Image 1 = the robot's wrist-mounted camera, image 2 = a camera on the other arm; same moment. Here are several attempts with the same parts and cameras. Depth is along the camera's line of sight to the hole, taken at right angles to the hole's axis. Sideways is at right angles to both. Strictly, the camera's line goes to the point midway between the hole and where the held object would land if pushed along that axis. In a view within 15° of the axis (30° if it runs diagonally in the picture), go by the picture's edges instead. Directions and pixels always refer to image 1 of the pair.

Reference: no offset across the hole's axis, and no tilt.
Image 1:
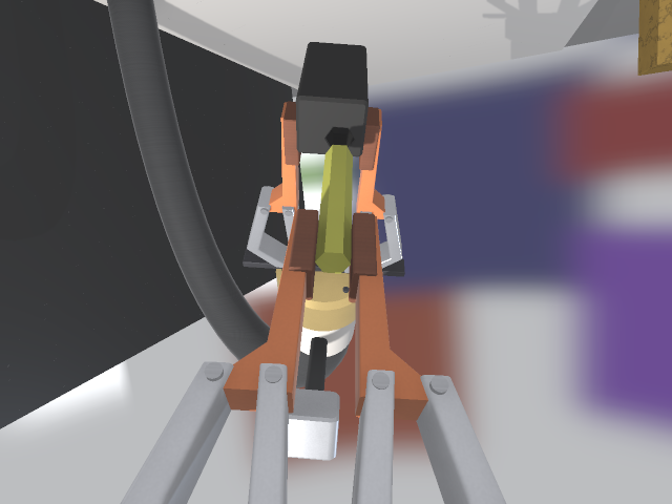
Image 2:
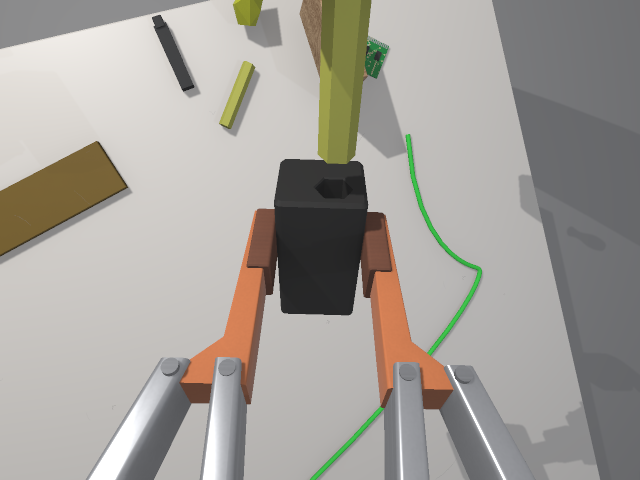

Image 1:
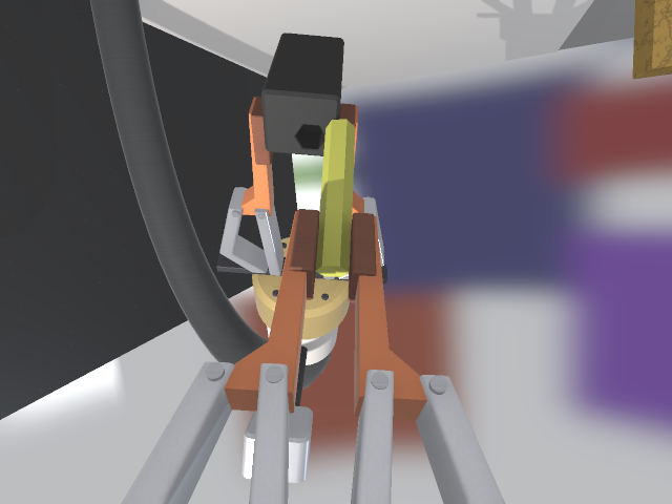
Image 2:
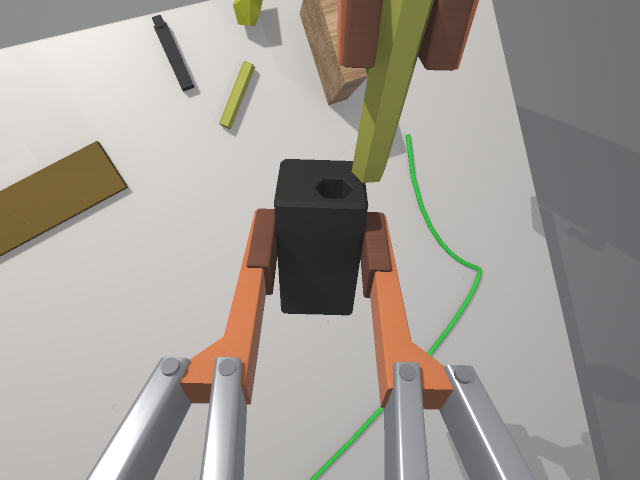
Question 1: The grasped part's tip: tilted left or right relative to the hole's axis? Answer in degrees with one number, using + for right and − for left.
-1
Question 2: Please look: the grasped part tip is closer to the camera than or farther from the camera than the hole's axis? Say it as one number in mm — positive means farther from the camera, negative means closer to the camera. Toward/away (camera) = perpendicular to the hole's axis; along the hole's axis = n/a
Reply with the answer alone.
-8.0
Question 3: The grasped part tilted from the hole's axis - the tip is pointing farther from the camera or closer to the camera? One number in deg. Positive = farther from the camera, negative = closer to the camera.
-19
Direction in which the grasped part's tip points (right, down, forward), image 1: [0.05, -0.92, 0.39]

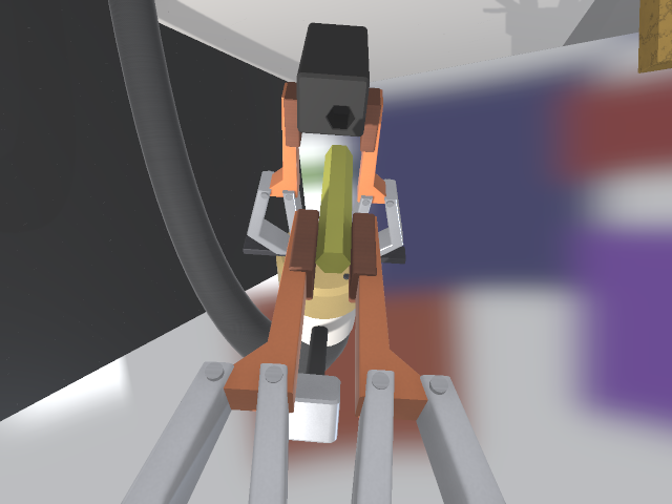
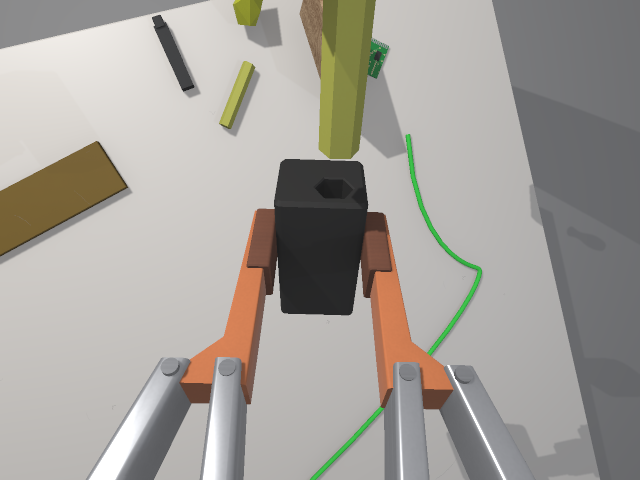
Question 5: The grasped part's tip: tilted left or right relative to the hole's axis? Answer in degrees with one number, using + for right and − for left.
0
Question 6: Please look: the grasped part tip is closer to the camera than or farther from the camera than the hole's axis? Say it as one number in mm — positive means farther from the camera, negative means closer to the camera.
+7.5
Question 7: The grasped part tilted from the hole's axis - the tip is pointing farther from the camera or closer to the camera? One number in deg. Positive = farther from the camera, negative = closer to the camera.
0
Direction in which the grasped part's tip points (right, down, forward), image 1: [0.04, -0.74, 0.67]

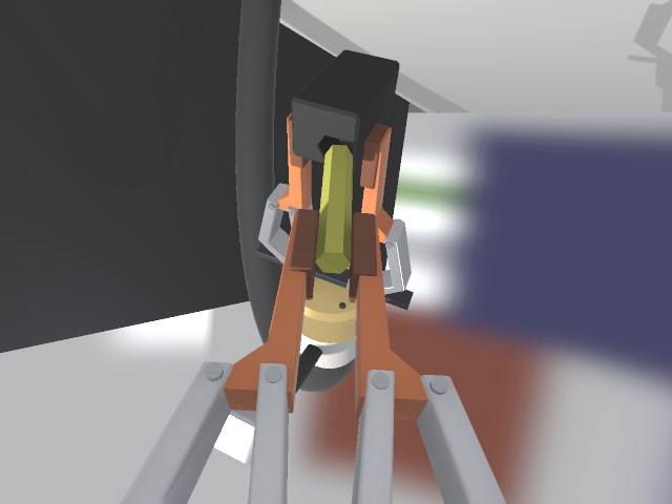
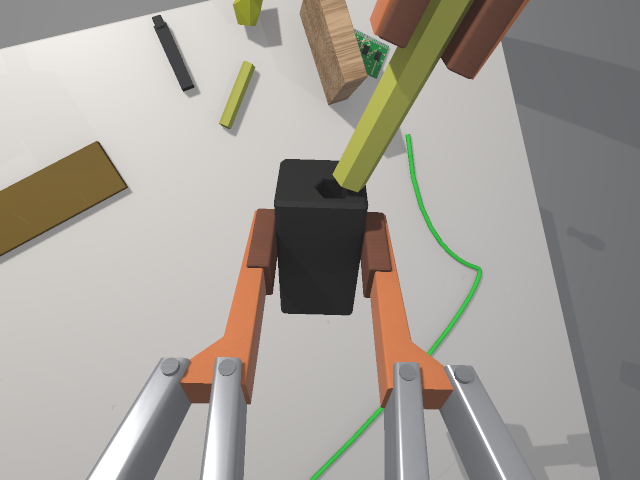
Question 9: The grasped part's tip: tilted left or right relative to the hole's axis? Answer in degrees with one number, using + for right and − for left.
-18
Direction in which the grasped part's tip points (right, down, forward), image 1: [0.04, -0.74, 0.67]

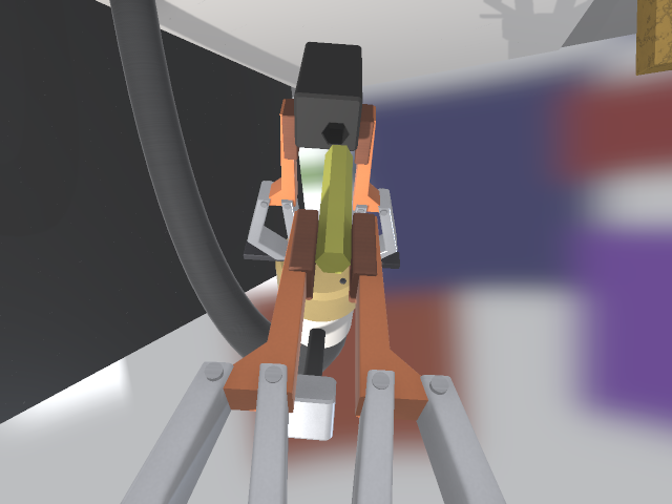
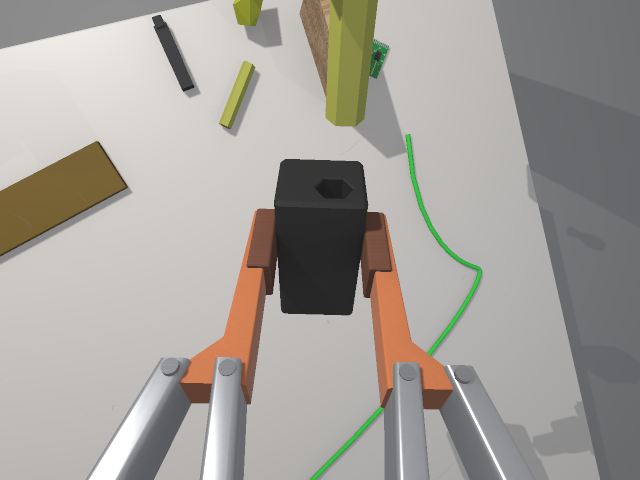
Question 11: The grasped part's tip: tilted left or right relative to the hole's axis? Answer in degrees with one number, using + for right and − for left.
0
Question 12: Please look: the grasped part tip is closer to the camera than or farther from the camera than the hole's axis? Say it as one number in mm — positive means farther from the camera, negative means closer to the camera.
-4.2
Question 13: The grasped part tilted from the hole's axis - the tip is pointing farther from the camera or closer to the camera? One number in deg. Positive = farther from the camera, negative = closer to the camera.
0
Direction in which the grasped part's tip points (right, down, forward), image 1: [0.04, -0.74, 0.67]

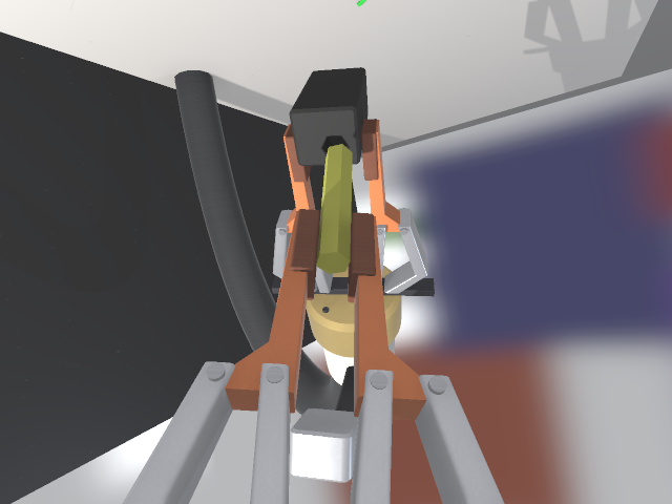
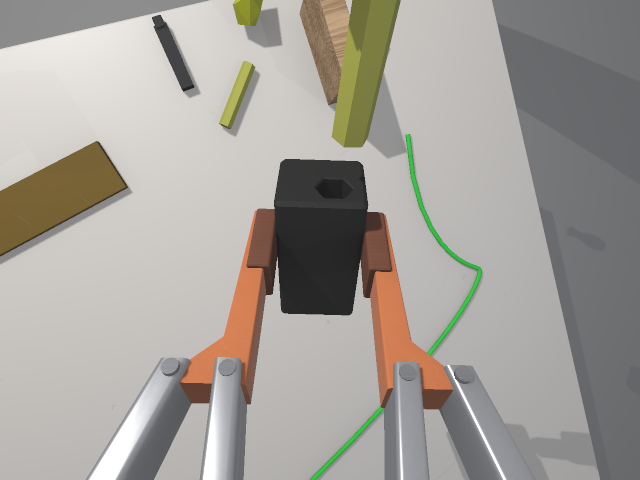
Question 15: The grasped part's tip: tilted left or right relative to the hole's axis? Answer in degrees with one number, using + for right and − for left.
-7
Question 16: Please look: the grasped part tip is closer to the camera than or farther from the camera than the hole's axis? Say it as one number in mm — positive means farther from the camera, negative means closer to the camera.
-5.8
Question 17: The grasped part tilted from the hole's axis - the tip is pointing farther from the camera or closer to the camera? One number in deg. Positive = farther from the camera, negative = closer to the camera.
-6
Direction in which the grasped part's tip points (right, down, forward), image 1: [0.04, -0.74, 0.67]
